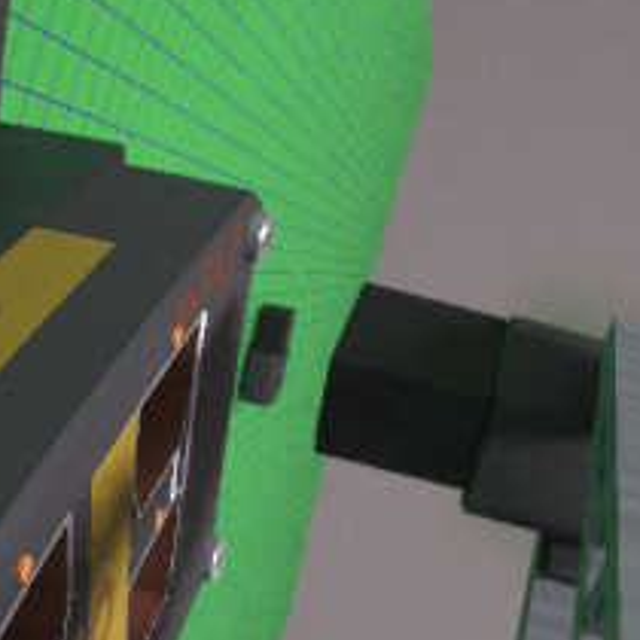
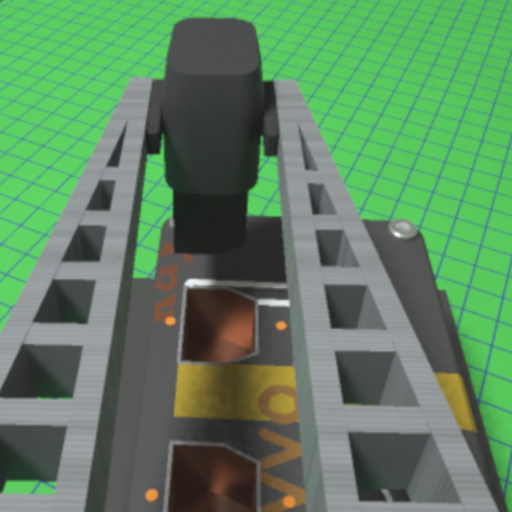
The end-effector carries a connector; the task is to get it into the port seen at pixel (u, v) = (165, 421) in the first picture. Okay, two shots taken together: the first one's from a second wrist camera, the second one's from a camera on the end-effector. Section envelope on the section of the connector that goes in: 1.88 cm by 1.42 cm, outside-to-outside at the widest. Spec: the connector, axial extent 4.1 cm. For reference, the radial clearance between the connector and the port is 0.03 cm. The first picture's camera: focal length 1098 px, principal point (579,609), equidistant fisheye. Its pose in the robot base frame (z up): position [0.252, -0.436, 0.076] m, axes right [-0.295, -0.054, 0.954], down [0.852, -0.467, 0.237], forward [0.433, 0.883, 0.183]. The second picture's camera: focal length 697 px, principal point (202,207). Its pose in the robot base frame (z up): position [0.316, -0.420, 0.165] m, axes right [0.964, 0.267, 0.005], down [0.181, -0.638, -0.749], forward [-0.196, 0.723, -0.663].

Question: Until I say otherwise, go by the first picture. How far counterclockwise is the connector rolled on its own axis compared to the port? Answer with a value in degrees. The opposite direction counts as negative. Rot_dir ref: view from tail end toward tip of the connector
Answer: 2
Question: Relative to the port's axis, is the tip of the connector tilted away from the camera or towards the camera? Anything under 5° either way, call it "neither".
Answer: neither
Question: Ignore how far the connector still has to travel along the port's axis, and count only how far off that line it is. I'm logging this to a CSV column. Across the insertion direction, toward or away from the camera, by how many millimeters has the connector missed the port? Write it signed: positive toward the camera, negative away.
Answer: -11
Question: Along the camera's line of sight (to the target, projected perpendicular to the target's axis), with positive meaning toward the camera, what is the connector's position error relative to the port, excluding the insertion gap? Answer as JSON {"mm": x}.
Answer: {"mm": -11}
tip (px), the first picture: (336,370)
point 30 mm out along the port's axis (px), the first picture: (439,489)
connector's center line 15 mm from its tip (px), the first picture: (463,403)
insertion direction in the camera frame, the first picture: [-0.95, -0.24, -0.18]
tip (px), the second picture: (210,223)
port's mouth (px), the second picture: (219,324)
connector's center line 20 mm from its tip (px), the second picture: (211,146)
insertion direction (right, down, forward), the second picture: [-0.01, 0.75, 0.66]
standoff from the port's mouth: 15 mm
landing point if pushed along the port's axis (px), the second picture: (209,274)
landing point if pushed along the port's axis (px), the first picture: (206,339)
